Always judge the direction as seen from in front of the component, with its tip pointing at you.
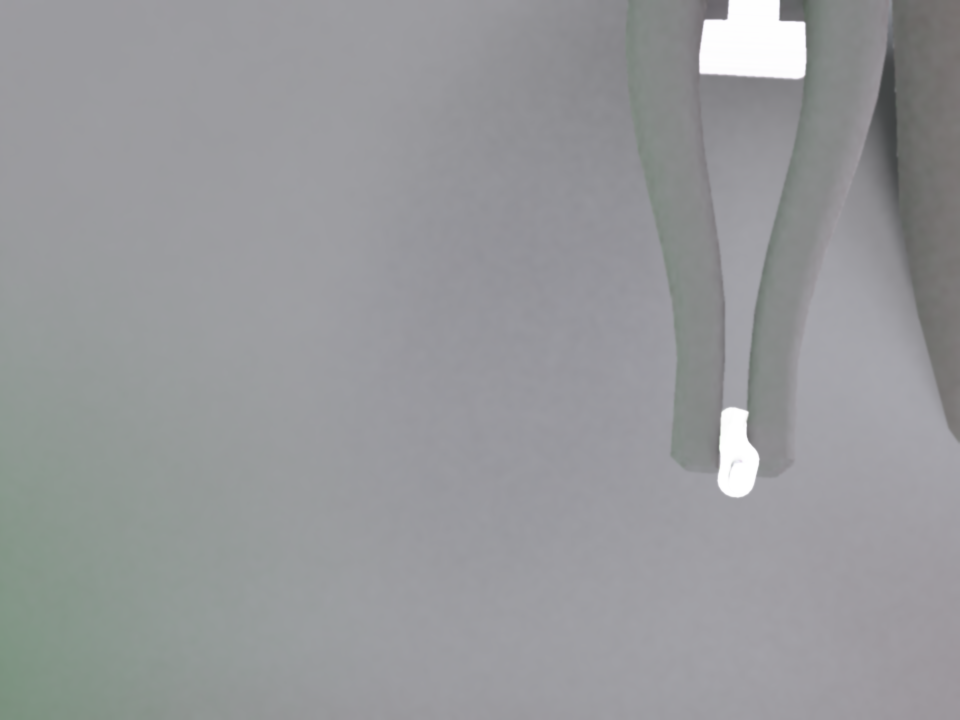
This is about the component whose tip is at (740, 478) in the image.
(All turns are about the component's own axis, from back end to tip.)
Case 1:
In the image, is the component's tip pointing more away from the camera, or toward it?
toward
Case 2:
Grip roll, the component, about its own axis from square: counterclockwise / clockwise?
clockwise
